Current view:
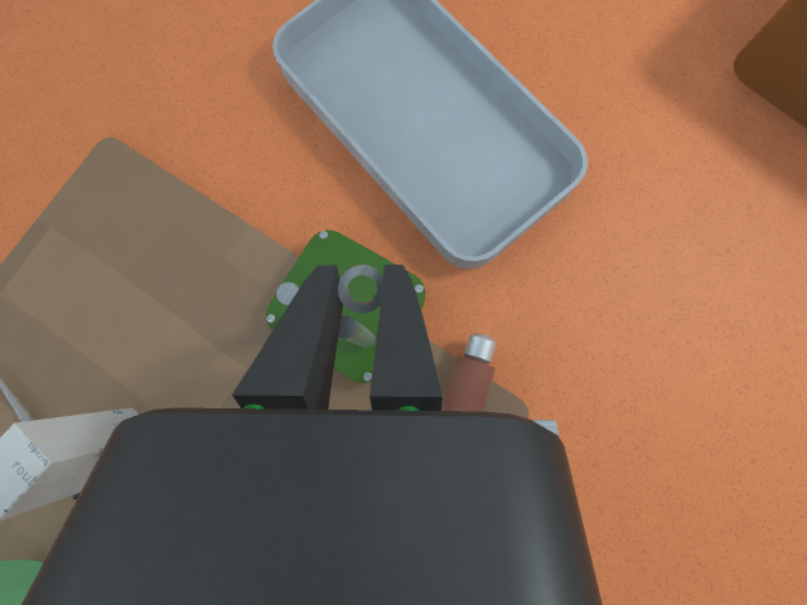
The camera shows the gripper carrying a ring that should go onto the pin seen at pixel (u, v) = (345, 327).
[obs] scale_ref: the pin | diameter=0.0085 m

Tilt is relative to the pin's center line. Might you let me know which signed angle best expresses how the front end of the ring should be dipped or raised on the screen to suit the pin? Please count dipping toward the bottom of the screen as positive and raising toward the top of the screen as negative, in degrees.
+19°
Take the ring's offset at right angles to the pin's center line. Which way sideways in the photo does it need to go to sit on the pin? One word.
left
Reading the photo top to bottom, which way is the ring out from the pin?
Toward the top
